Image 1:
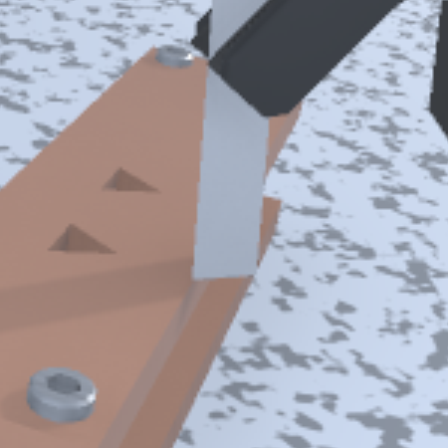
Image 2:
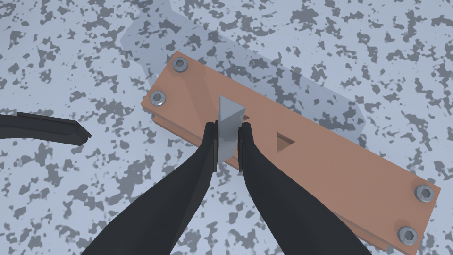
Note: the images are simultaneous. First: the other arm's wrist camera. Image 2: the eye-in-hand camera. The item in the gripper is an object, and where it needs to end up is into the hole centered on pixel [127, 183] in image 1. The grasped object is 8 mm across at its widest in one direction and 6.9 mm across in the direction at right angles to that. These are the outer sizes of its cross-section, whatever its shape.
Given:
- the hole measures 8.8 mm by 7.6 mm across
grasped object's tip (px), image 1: (218, 270)
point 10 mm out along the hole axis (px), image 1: (139, 116)
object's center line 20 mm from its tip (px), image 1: (230, 114)
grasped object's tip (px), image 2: (222, 155)
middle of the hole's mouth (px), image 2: (283, 141)
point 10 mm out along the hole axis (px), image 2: (287, 135)
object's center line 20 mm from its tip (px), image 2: (224, 139)
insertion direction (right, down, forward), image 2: [0.00, 0.27, 0.96]
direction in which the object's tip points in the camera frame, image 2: [-0.04, 0.36, 0.93]
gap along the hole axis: 0.4 mm
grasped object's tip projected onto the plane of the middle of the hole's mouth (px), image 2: (222, 155)
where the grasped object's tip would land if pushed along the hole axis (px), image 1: (217, 273)

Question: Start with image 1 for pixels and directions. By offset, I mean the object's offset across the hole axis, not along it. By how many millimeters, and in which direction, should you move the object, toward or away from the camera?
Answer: 21.3 mm away from the camera

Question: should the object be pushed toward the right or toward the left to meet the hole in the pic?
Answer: toward the left

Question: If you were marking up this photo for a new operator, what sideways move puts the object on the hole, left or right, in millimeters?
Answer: Left, 13.4 mm

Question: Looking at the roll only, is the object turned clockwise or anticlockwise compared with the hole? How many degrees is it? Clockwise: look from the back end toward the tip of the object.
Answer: anticlockwise, 2°

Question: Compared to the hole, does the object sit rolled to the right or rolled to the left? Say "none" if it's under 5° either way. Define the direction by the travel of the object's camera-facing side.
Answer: none
